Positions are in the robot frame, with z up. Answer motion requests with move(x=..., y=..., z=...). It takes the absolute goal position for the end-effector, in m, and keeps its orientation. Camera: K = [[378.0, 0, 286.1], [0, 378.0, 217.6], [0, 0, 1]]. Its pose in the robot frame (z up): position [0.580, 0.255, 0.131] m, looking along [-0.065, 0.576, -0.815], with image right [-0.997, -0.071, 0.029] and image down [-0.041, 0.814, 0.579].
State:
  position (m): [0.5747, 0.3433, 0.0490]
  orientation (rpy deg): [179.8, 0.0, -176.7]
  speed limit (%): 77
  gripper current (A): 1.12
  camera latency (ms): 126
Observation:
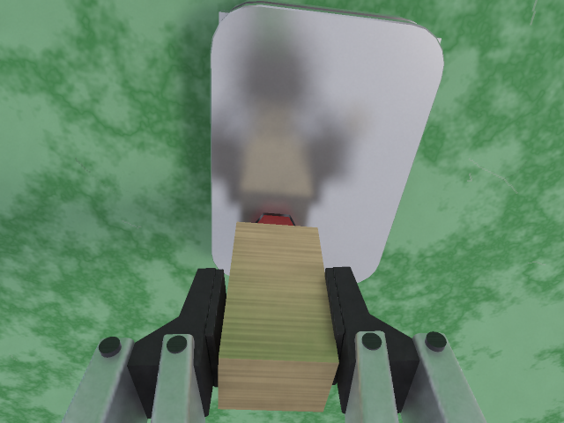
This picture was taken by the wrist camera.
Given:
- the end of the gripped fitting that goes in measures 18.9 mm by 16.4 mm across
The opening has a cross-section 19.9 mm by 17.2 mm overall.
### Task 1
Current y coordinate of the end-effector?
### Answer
0.3433 m

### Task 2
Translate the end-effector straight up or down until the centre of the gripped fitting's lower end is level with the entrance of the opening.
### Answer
move(x=0.5747, y=0.3433, z=0.0488)
